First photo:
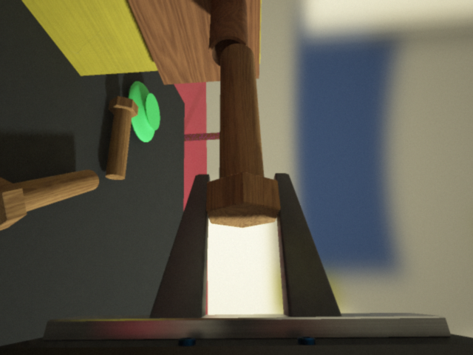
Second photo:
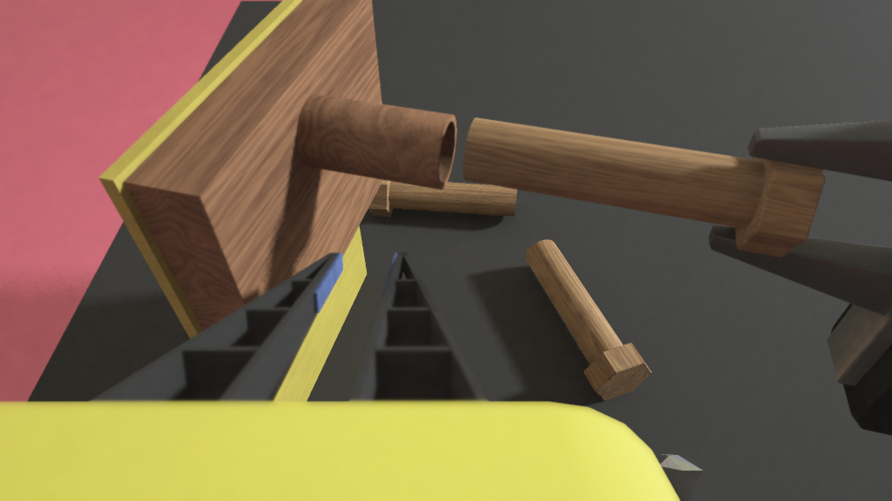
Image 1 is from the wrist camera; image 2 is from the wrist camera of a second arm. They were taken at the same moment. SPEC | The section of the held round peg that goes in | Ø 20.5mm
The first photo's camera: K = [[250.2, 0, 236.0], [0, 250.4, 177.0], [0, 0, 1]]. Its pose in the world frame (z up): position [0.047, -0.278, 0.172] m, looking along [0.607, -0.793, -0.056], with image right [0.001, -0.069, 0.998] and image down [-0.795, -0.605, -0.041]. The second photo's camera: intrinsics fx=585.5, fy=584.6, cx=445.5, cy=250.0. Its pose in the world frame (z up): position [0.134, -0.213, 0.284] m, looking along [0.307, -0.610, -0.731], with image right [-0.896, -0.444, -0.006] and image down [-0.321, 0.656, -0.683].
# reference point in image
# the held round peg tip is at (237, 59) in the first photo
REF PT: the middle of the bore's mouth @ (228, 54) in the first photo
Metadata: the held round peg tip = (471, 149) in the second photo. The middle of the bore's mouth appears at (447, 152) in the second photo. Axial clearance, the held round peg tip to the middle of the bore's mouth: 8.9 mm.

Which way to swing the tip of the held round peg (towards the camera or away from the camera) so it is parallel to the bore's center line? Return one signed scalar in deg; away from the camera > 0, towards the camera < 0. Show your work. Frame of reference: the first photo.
Tip at (237, 59)
50 mm back along its center line: (239, 125)
If it were straight, that would be at (238, 126)
The difference has a component of 1.4 px towards the camera
At about 1.22 px/mm, that's 1.4 / 1.22 = 1.1 mm
Its back end leans asin(1.1 / 50) = 1° that way, so its tip points away from the camera
Answer: -1

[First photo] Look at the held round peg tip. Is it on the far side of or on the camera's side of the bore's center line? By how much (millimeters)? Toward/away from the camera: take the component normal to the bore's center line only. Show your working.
The first photo: tip at (237, 59), bore at (228, 54)
The second photo: tip at (471, 149), bore at (447, 152)
Let g be the gap along the axis, d the offset away from the first photo's camera, and s the offset to the right in the first photo
s ≈ 5.2 mm
In the first photo it looks 2.4 mm out along the axis: 0.61 g + 0.79 d - 0.02 s = 2.4
In the second photo it looks 7.5 mm out along the axis: 0.98 g + 0.17 d - 0.12 s = 7.5
Solving: g = 8.9 mm, d = -3.7 mm
Answer: 3.7 mm to the camera's side

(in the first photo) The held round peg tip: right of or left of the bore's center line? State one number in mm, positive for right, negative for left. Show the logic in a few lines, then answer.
Tip at (237, 59), bore at (228, 54)
Gap along the axis ≈ 8.9 mm
Pushed straight in, it lands at (237, 49)
Its miss has a component of 8.4 px right
Scale that way ≈ 1.6 px/mm
Offset = 8.4 / 1.6 = 5.2 mm
Answer: 5.2

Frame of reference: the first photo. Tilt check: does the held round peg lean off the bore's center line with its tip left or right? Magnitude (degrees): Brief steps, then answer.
Tip at (237, 59)
50 mm back along its center line: (239, 125)
If it were straight, that would be at (238, 126)
The difference has a component of 1.0 px right
At about 1.95 px/mm, that's 1.0 / 1.95 = 0.5 mm
Its back end leans asin(0.5 / 50) = 1° that way, so its tip points left
Answer: 1° left
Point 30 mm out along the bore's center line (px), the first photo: (228, 90)
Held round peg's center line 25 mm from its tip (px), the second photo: (547, 161)
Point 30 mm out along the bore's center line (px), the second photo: (535, 166)
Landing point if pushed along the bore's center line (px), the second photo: (444, 145)

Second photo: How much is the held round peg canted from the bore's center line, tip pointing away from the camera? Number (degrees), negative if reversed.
1
